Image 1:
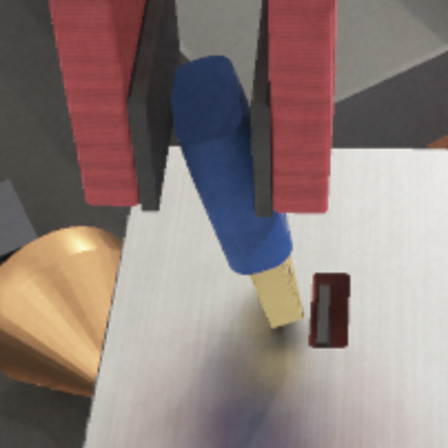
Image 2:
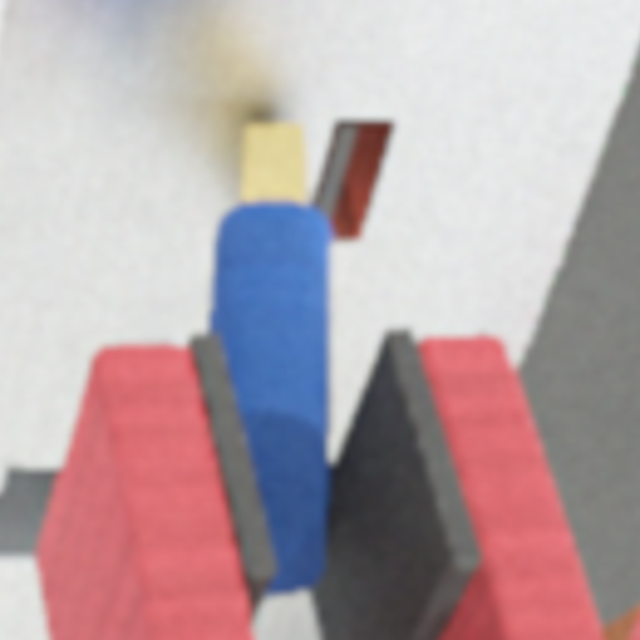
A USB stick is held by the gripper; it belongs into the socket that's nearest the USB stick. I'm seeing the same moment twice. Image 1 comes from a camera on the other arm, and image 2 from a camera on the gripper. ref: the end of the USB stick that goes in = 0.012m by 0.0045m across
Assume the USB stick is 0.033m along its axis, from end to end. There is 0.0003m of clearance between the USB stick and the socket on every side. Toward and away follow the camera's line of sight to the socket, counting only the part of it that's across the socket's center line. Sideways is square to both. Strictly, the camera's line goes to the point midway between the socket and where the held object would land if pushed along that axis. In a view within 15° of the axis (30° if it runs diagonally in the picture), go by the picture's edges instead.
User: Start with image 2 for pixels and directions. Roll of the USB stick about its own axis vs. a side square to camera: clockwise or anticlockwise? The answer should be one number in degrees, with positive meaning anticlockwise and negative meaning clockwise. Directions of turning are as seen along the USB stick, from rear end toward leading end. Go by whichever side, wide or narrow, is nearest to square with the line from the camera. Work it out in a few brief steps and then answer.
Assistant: Across its leading end, its midline runs from [247, 188] to [307, 188]
Square to the camera, that would run from [247, 187] to [307, 189]
So it's rolled about 2° anticlockwise
=> 2
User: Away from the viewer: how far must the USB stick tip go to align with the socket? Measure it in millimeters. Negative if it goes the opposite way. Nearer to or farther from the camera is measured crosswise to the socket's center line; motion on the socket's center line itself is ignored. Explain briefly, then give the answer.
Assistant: Image 2: leading end at [277, 188], socket at [348, 181]
Image 1: leading end at [281, 292], socket at [329, 309]
Let g be the gap along the axis, d the offset away from image 2's camera, and s the offset to the right in image 2
s ≈ -5.3 mm
In image 2 it looks -1.2 mm out along the axis: 0.7 g + 0.71 d + 0.01 s = -1.2
In image 1 it looks 2.5 mm out along the axis: 0.63 g - 0.73 d + 0.27 s = 2.5
Solving: g = 2.0 mm, d = -3.6 mm
=> 3.6
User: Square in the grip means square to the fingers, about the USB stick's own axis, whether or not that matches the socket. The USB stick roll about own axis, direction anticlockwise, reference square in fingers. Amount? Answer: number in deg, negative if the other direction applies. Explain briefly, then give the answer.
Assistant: Across its leading end, its midline runs from [247, 188] to [307, 188]
Square in the fingers, that would run from [247, 183] to [306, 193]
So it's rolled about 12° anticlockwise
=> 12
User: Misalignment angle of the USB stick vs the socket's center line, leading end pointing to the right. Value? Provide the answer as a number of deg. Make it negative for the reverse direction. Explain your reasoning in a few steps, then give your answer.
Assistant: Leading end at [277, 188]
30 mm back along its center line: [266, 471]
If it were straight, that would be at [359, 498]
The difference has a component of 81.8 px to the left
At about 15.35 px/mm, that's 81.8 / 15.35 = 5.3 mm
Its rear end leans asin(5.3 / 30) = 10° that way, so its leading end points to the right
=> 10
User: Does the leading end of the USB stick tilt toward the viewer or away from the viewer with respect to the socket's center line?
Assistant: Away
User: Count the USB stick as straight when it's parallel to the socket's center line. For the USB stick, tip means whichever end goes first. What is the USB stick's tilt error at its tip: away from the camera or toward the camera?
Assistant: The tip is off by 9° away from the camera.
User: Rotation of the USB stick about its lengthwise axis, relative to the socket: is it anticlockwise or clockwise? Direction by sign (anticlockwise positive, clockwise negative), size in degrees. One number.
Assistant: 13
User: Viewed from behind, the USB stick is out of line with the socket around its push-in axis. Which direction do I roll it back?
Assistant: Clockwise
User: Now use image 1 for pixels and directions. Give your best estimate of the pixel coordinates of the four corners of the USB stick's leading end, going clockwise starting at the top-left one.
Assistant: [259, 266], [291, 257], [305, 319], [271, 329]
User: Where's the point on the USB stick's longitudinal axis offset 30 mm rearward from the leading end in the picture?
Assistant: [213, 120]
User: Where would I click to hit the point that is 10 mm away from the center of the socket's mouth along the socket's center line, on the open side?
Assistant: [328, 259]
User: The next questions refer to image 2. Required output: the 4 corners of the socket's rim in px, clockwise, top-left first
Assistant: [334, 117], [399, 118], [361, 243], [298, 242]
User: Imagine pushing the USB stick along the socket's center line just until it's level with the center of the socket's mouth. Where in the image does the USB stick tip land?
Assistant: [272, 169]
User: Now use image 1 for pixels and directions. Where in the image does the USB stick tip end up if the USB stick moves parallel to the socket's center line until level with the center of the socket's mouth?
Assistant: [282, 302]
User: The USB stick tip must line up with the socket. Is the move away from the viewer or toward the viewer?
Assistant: Toward
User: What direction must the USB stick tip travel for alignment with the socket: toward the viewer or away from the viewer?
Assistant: Toward
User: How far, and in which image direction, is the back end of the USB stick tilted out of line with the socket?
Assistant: 12° to the left
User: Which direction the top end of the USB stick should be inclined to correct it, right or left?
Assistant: It should be inclined to the right.
